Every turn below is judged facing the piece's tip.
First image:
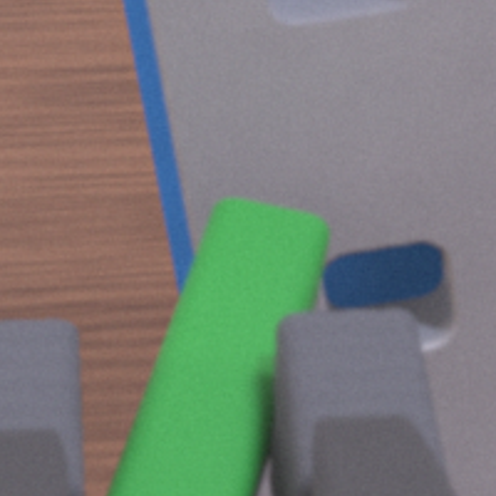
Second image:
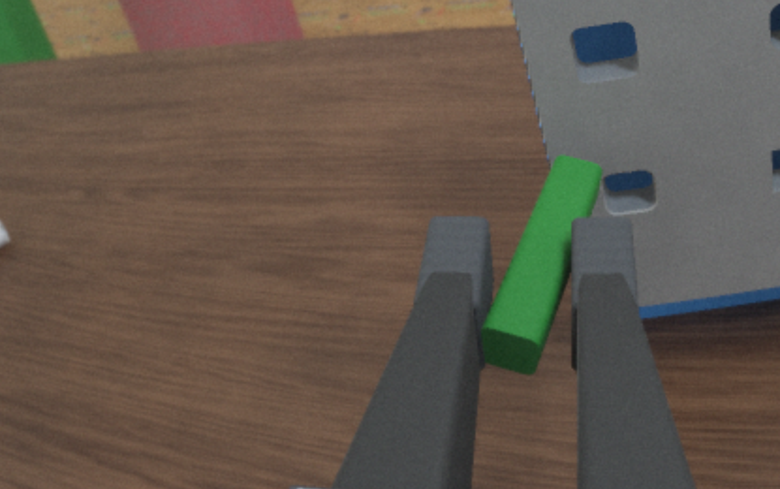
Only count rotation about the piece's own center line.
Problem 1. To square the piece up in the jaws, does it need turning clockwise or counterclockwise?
Clockwise

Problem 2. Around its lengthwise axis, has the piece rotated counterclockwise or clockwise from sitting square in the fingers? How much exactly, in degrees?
Counterclockwise, 7°

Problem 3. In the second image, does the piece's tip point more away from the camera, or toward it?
Away
